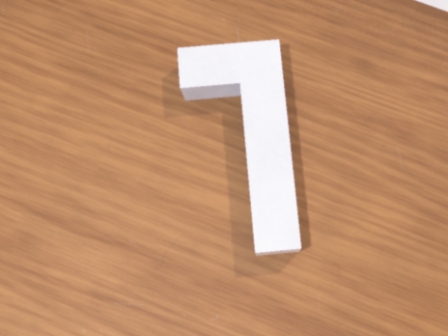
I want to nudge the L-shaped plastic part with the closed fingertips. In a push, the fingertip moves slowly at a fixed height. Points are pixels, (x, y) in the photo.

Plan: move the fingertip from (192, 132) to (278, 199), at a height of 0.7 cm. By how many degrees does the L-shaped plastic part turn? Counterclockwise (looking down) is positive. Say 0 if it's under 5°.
17
